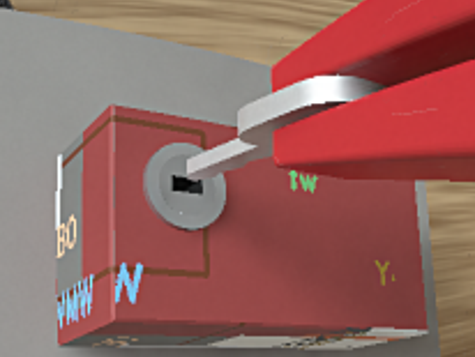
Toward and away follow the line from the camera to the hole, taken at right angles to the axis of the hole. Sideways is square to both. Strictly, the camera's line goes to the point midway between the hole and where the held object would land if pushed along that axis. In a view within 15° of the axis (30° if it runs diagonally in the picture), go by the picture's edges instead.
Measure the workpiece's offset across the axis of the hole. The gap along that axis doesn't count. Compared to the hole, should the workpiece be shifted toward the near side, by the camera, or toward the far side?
Toward the far side, 2 mm.
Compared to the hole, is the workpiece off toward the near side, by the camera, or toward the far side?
Toward the near side, 2 mm.
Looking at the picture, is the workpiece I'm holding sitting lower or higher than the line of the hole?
higher
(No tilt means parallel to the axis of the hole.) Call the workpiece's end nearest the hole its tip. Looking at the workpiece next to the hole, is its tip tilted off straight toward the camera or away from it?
Its tip is tilted off toward the camera.
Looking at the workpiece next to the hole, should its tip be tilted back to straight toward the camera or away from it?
Its tip should be tilted back away from the camera.
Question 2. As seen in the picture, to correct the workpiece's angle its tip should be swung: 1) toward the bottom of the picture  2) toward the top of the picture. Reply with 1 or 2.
1
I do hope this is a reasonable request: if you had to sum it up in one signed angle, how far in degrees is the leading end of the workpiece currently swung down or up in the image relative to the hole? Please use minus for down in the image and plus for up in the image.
+7°
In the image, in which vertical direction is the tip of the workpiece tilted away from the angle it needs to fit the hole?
Up
